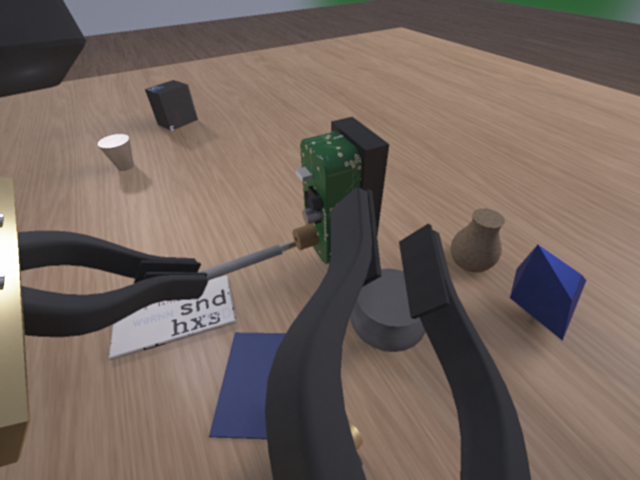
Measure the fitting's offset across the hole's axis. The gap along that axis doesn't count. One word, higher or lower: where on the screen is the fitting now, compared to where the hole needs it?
lower

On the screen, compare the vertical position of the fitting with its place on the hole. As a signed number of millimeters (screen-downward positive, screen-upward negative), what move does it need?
-2 mm

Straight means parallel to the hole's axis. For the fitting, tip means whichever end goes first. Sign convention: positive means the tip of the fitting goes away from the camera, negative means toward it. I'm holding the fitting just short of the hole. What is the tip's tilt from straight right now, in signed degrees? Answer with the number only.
13.2
